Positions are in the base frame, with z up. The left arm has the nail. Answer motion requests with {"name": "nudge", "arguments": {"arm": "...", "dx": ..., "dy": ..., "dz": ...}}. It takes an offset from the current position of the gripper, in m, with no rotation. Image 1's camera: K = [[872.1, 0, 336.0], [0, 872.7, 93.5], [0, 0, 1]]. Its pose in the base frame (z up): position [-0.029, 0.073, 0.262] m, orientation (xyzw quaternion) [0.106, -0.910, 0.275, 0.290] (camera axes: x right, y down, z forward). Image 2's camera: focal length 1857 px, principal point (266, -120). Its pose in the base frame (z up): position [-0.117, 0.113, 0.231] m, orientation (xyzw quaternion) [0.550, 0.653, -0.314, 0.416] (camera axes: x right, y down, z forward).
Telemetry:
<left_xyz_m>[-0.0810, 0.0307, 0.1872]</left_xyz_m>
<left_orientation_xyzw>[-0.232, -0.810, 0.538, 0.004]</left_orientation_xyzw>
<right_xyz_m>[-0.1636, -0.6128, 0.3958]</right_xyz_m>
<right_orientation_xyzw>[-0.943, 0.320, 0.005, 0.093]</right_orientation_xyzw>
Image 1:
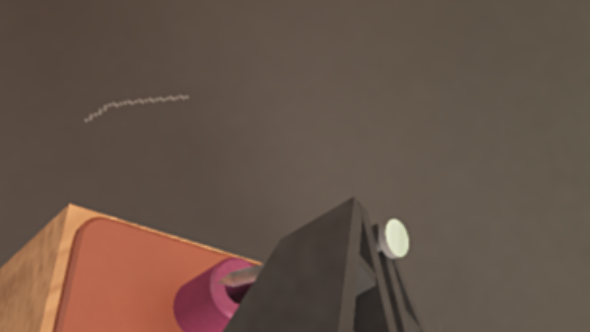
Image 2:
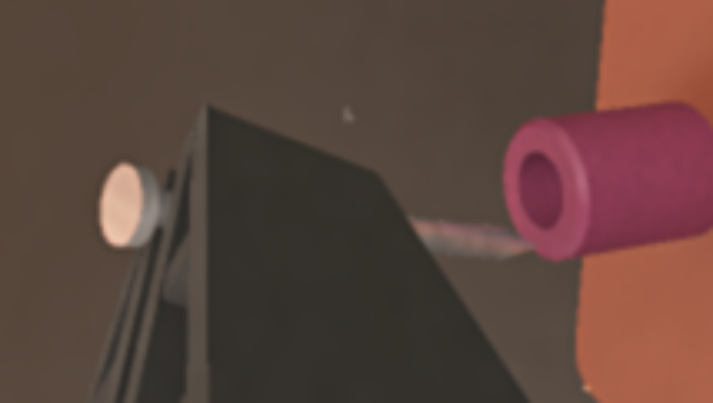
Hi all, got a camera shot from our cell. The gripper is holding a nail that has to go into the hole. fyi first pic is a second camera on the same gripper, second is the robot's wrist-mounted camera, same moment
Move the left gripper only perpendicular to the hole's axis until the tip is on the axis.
{"name": "nudge", "arguments": {"arm": "left", "dx": -0.0033, "dy": -0.0003, "dz": 0.0000}}

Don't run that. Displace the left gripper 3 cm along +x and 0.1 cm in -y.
{"name": "nudge", "arguments": {"arm": "left", "dx": 0.0300, "dy": -0.0010, "dz": 0.0000}}
